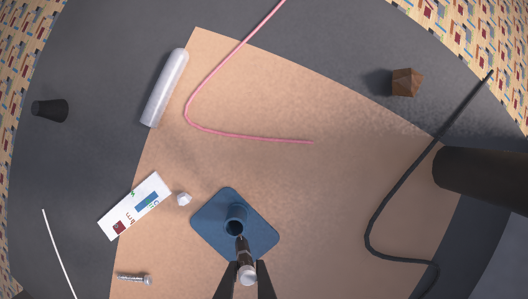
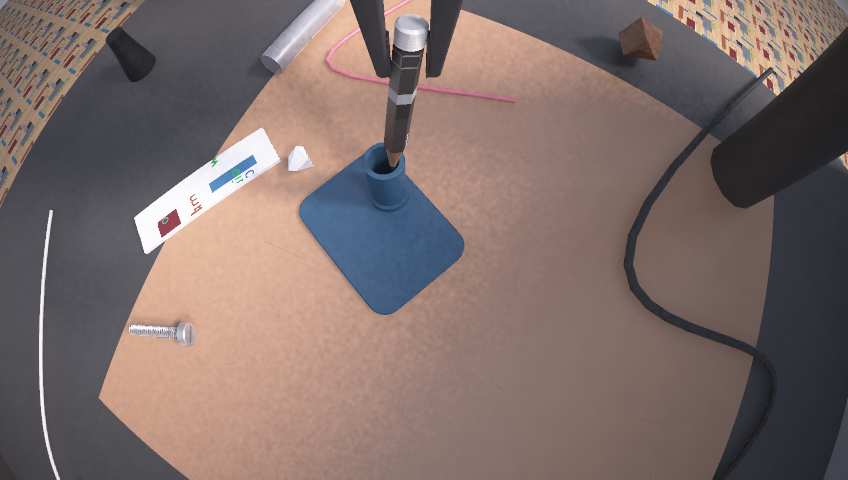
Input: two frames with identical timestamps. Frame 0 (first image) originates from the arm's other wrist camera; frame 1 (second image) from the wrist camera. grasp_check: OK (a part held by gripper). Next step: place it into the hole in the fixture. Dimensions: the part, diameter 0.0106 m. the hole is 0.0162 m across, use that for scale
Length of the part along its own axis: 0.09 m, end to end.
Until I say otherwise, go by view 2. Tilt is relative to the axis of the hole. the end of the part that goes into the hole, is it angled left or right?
left
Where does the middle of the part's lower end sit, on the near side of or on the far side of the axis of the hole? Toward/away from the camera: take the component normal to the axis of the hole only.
near side
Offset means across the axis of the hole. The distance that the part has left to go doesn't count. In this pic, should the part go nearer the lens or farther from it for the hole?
Farther
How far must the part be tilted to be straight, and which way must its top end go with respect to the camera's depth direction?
5 degrees, top end toward the camera
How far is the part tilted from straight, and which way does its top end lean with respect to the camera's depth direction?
5 degrees, top end away from the camera
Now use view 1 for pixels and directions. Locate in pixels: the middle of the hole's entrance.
(234, 228)
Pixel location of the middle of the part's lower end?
(239, 233)
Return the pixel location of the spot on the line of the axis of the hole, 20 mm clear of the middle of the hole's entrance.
(232, 236)
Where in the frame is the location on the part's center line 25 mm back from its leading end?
(241, 242)
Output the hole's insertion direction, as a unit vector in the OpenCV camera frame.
[-0.02, -0.05, 1.00]
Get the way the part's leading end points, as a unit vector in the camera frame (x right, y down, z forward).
[-0.13, 0.06, 0.99]
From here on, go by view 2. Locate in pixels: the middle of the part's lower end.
(392, 170)
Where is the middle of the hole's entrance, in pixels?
(383, 160)
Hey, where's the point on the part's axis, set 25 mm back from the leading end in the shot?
(395, 141)
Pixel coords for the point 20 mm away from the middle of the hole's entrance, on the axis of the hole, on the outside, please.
(380, 140)
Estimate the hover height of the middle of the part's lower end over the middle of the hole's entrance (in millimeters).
0.2 mm
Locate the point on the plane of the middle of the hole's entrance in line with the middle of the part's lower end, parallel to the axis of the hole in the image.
(392, 170)
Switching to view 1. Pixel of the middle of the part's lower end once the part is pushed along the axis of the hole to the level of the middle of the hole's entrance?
(239, 233)
